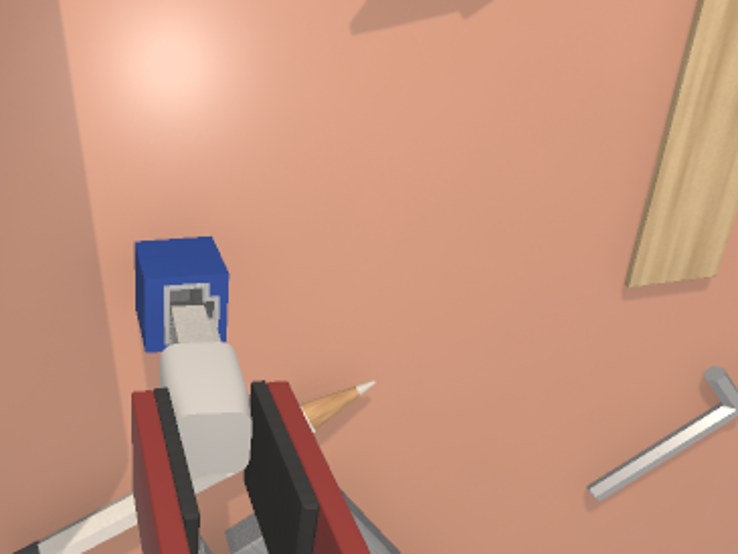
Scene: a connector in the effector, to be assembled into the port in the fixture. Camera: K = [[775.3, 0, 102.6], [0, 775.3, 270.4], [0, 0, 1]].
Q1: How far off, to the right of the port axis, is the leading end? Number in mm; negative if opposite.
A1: -0.9

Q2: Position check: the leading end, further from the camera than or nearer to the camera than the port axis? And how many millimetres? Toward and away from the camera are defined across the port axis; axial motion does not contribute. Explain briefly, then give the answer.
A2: Leading end at [186, 329], port at [186, 314]
Gap along the axis ≈ 1.5 mm
Pushed straight in, it lands at [185, 325]
Its miss has a component of 10.4 px further from the camera
Scale that way ≈ 4.08 px/mm
Offset = 10.4 / 4.08 = 2.5 mm
Answer: further, 2.5 mm

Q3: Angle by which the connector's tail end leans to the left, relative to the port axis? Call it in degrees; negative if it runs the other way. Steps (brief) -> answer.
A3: Leading end at [186, 329]
30 mm back along its center line: [208, 425]
If it were straight, that would be at [217, 425]
The difference has a component of 8.8 px to the left
At about 5.91 px/mm, that's 8.8 / 5.91 = 1.5 mm
Its tail end leans asin(1.5 / 30) = 3° that way, so its leading end points to the right
Answer: +3
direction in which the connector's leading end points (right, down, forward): [-0.03, -0.48, 0.88]
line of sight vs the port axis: 33°
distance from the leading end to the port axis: 2.7 mm
